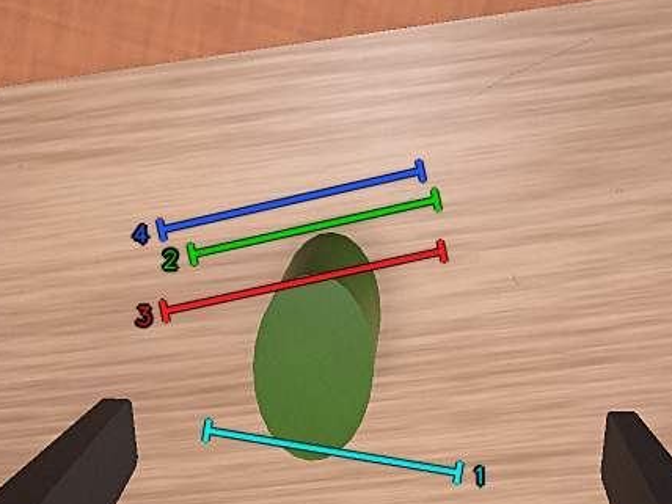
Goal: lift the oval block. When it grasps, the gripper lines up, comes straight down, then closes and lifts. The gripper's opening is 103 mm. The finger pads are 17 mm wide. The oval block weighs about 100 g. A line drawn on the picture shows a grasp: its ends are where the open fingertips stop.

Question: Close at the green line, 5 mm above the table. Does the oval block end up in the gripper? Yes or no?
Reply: No
